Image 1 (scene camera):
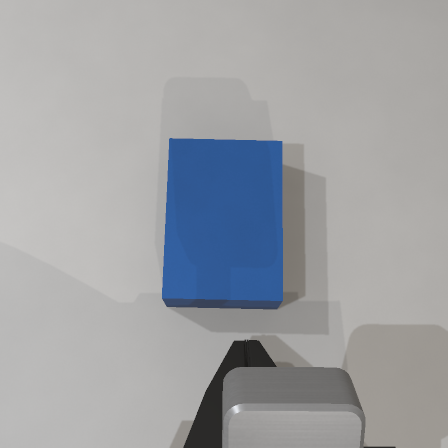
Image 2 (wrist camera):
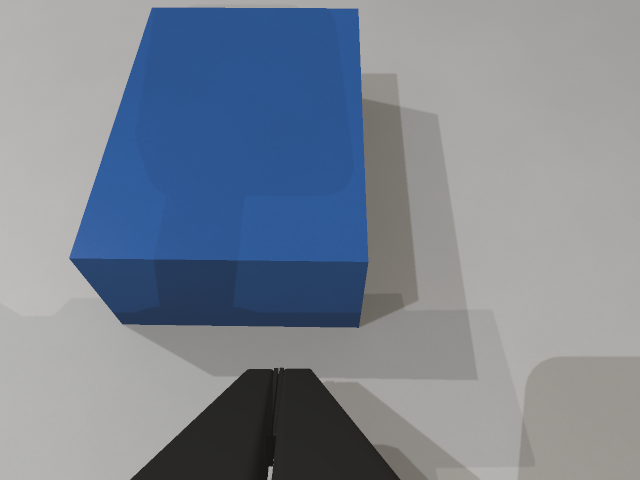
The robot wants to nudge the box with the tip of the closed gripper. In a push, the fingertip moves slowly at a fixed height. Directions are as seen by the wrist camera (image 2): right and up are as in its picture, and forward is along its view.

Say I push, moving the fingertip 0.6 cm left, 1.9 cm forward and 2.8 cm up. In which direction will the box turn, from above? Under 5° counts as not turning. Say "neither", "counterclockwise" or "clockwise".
neither
